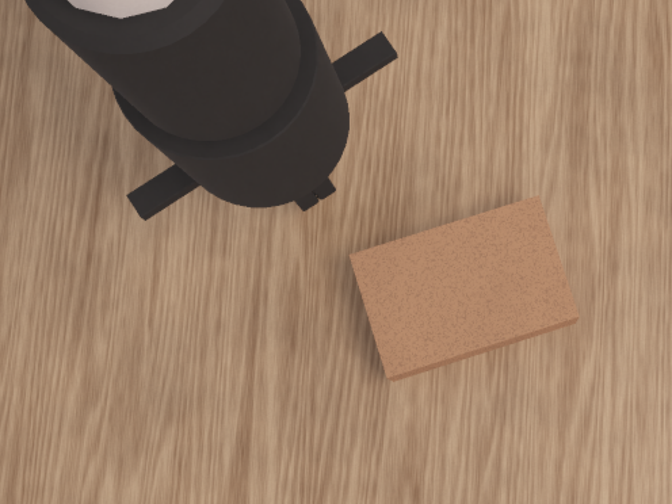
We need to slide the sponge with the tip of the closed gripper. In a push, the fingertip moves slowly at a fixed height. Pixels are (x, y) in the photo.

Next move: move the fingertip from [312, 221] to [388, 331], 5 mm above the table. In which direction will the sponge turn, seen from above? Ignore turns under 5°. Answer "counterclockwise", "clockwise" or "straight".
counterclockwise

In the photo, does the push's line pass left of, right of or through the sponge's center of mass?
Left of it

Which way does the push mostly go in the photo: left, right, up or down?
down
